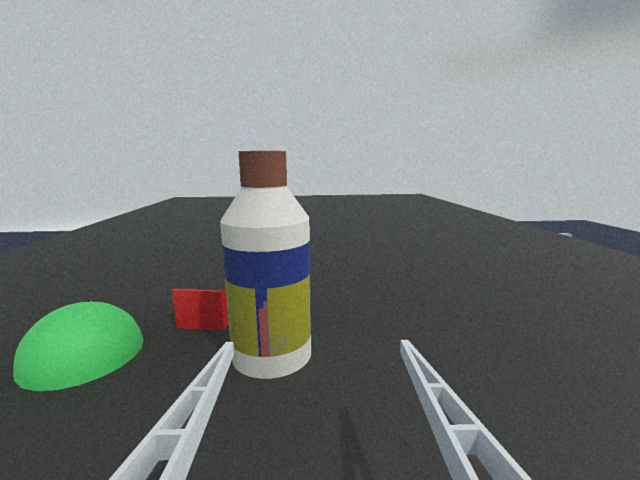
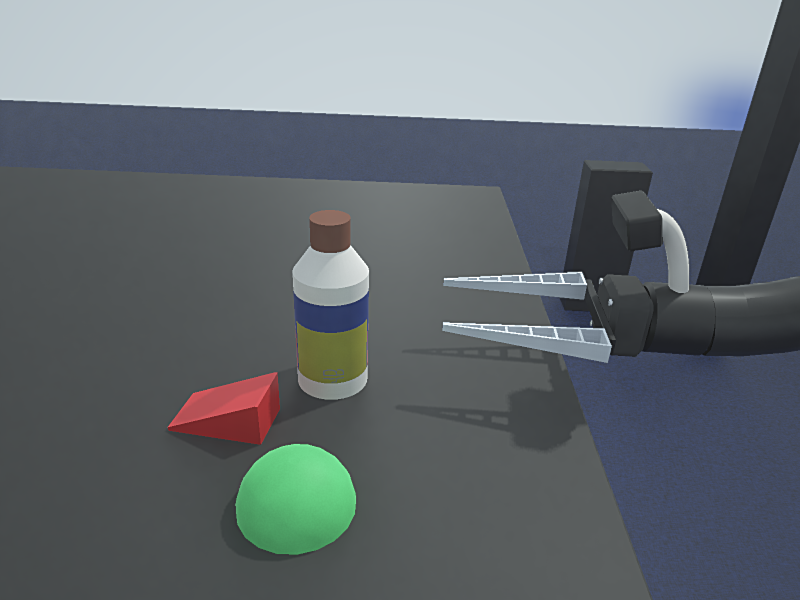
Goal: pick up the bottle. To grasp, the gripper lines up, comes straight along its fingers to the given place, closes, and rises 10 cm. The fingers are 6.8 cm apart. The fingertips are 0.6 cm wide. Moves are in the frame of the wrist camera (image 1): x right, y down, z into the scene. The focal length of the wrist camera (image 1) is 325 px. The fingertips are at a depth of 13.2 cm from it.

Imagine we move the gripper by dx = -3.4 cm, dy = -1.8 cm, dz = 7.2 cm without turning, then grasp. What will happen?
It's held firmly, and lifts cleanly.

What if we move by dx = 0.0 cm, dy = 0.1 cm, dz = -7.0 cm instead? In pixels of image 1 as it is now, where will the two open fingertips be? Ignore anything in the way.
(137, 472) and (489, 466)

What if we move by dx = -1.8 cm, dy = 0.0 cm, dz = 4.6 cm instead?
(223, 320) and (347, 318)

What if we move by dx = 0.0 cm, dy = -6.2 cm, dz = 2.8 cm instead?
(248, 203) and (386, 202)
